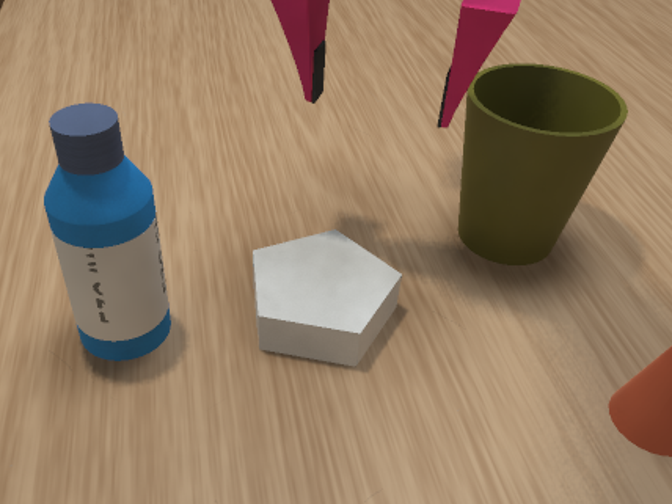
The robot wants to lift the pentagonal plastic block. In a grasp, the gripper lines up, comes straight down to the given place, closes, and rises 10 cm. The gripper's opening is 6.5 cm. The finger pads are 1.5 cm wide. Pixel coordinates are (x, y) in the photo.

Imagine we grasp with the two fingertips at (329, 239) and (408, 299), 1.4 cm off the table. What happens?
It's held firmly, and lifts cleanly.
